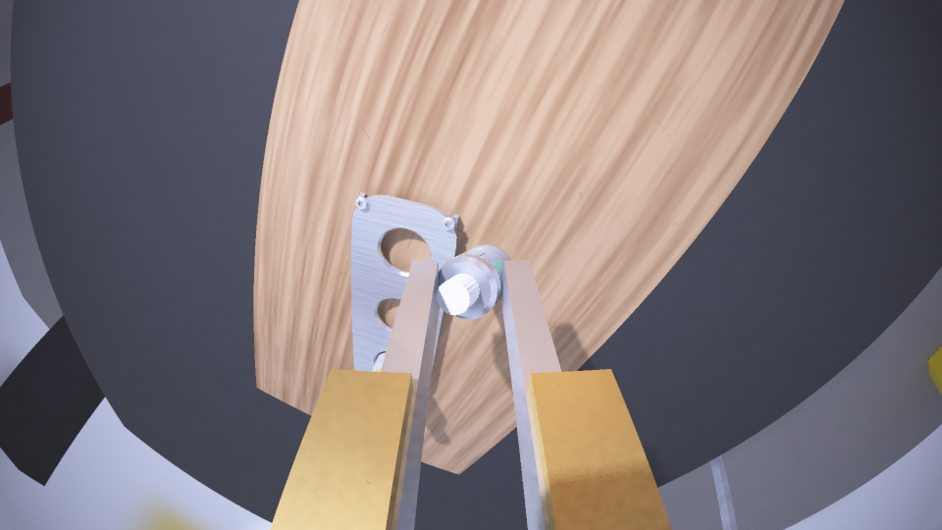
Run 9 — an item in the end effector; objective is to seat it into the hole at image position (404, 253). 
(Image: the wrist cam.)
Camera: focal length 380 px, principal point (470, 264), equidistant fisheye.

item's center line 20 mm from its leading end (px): (476, 280)

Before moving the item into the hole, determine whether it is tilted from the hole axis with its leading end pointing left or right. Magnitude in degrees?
right, 17°

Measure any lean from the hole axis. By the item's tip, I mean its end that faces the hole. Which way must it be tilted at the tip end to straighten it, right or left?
left
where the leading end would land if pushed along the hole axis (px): (491, 257)
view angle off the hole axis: 37°
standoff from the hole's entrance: 11.2 mm

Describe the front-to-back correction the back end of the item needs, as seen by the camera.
Leaning away from the camera

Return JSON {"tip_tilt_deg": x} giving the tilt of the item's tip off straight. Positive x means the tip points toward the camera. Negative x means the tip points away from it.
{"tip_tilt_deg": -17}
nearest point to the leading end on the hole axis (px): (397, 264)
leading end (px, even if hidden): (489, 270)
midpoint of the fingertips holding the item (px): (471, 281)
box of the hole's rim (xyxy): [379, 230, 429, 274]

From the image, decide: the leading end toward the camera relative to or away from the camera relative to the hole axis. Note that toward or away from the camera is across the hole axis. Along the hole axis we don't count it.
toward

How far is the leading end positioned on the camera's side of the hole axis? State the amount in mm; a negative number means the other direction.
17.0
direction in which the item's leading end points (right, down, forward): [0.32, -0.19, 0.93]
